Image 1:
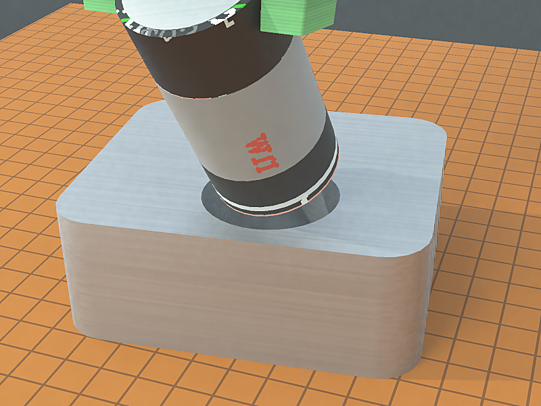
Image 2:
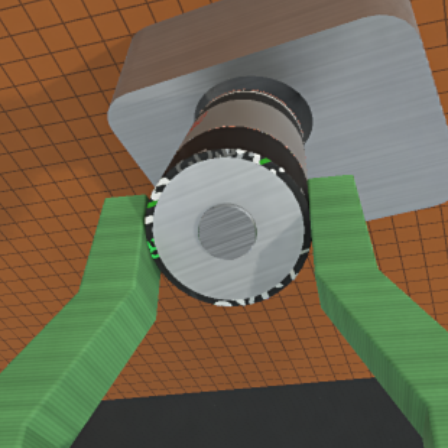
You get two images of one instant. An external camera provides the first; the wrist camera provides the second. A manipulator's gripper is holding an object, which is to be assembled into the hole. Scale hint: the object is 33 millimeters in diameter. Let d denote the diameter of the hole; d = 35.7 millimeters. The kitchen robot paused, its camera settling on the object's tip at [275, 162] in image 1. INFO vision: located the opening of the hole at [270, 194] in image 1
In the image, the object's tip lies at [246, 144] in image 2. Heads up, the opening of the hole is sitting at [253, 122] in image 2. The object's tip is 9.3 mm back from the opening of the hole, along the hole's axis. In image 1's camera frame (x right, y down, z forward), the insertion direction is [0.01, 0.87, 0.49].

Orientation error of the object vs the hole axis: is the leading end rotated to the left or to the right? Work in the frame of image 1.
right

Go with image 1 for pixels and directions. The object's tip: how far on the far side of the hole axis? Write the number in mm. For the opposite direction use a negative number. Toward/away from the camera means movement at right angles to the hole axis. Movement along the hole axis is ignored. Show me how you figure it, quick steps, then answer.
Image 1: leading end at [275, 162], hole at [270, 194]
Image 2: leading end at [246, 144], hole at [253, 122]
Let g be the gap along the axis, d the offset away from image 1's camera, and s the offset to the right in image 1
s ≈ 1.4 mm
In image 1 it looks 7.8 mm out along the axis: 0.88 g + 0.48 d = 7.8
In image 2 it looks -1.5 mm across the axis (right is positive): 0.63 d - 0.78 s = -1.5
Solving: g = 9.2 mm, d = -0.6 mm
So: -0.6

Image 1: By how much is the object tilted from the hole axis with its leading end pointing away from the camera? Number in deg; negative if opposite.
24

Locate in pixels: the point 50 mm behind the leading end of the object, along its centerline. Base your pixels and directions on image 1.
[209, 16]

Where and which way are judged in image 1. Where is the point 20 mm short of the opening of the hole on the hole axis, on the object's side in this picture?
[269, 122]

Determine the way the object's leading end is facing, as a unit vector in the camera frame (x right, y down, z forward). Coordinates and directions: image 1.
[0.28, 0.57, 0.77]

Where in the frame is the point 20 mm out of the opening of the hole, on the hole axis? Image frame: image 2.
[250, 171]

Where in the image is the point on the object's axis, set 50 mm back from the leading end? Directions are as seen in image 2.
[232, 209]

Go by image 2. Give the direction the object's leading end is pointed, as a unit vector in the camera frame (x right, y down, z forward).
[0.07, -0.20, 0.98]

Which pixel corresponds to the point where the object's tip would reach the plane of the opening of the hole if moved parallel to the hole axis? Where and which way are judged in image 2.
[248, 123]

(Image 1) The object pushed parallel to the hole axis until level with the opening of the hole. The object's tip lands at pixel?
[275, 195]
